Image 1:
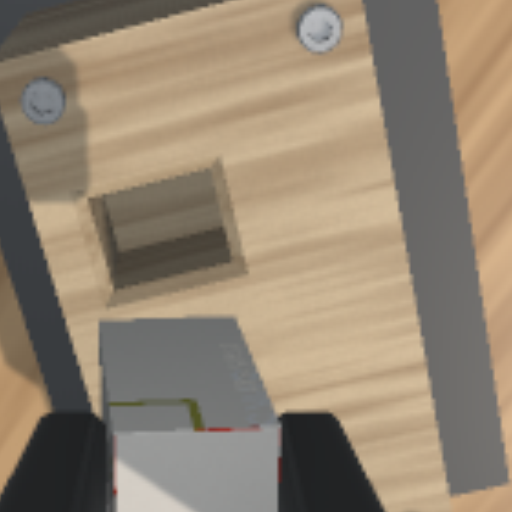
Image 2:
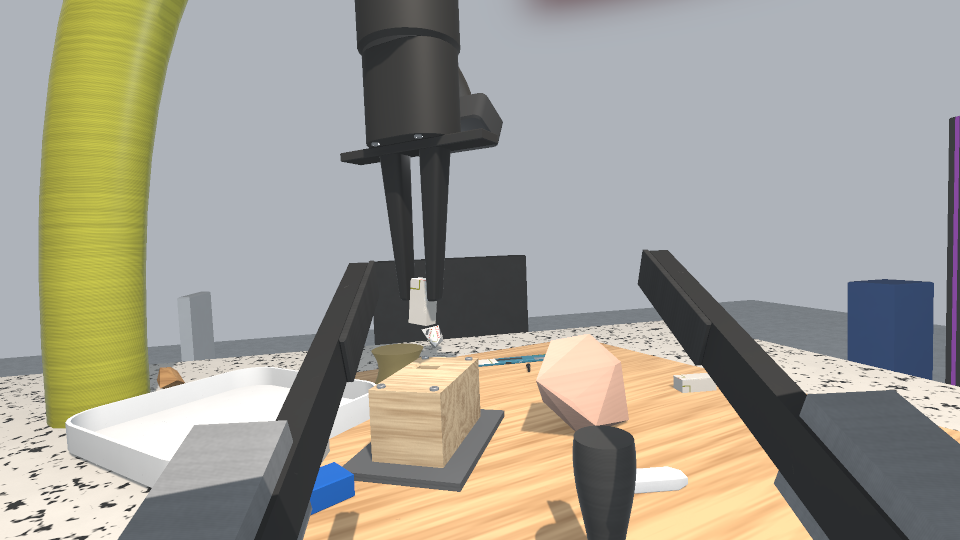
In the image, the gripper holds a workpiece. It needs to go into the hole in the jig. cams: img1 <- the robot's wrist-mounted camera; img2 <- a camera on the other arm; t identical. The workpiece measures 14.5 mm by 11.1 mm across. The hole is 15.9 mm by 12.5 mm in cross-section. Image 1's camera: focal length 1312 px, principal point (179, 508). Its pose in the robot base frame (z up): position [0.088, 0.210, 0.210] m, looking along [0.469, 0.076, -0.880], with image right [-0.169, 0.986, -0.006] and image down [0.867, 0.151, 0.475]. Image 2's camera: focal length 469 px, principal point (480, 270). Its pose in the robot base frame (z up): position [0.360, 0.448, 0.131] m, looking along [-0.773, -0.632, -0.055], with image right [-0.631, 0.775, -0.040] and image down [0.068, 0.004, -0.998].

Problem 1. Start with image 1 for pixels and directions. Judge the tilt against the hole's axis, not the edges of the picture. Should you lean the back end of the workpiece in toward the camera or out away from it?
away

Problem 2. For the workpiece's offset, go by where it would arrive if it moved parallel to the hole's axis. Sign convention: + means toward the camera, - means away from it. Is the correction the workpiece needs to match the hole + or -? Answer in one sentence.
The correction is +.

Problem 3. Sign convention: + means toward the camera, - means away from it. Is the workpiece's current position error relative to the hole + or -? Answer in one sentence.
The error is -.

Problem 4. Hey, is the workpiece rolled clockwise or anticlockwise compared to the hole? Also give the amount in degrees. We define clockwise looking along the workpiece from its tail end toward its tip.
clockwise, 14°

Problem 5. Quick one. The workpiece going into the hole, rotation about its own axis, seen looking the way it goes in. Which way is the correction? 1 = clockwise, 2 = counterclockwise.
2

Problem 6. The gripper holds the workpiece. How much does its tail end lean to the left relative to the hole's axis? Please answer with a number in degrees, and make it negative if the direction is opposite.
-6
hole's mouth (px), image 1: (160, 234)
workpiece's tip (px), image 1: (167, 366)
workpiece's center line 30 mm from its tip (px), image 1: (197, 486)
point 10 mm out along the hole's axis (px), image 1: (159, 258)
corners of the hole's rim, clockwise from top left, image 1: (86, 202), (210, 171), (233, 265), (113, 294)
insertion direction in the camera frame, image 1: [0.01, -0.48, 0.88]
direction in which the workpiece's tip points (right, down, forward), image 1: [-0.10, -0.45, 0.89]
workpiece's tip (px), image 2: (422, 323)
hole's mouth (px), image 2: (427, 365)
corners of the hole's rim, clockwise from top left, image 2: (413, 367), (420, 363), (441, 363), (435, 368)
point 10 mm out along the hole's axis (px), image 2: (426, 351)
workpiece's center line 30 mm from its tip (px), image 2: (424, 279)
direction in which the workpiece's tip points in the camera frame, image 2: [-0.06, 0.99, 0.08]
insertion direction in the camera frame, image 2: [0.04, 1.00, 0.06]
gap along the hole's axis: 30.7 mm
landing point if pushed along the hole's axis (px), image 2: (424, 367)
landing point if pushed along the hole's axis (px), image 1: (170, 275)

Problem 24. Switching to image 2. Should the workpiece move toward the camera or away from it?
away

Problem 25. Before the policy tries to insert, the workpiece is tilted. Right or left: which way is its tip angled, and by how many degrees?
Left, 6 degrees

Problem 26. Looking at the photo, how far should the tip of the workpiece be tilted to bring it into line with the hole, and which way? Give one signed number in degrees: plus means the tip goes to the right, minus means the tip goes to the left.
6°
